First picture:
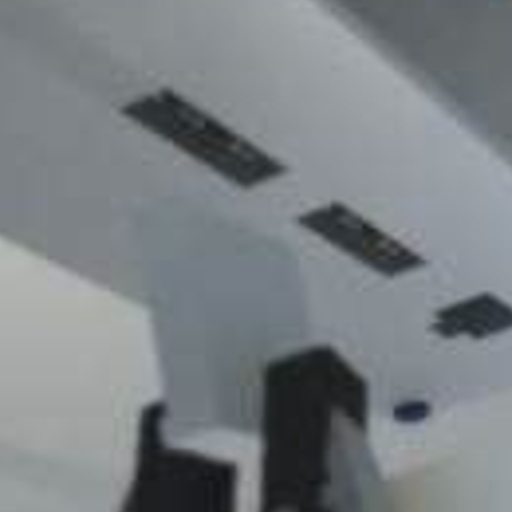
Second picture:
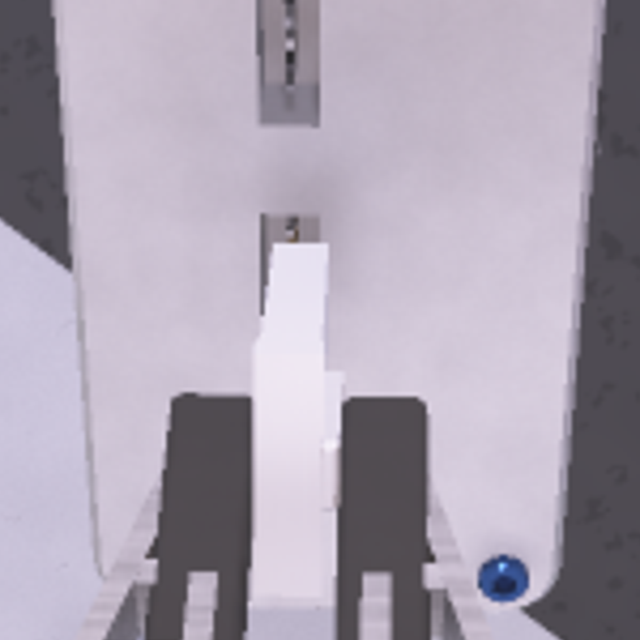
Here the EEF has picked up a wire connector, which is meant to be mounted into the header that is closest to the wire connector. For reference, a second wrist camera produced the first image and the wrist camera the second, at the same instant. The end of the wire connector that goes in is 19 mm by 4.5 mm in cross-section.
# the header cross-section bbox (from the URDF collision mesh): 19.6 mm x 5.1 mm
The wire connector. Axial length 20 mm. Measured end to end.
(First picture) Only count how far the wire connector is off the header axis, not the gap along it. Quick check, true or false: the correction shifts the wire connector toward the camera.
True
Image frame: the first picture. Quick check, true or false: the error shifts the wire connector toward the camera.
False
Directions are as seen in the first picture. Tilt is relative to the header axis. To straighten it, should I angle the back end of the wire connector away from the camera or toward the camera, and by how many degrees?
Toward the camera, 6 degrees
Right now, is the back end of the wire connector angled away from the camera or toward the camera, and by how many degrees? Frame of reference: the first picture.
Away from the camera, 6 degrees
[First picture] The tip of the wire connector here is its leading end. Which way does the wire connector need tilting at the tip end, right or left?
Right
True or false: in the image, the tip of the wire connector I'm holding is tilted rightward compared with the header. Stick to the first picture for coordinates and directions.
False
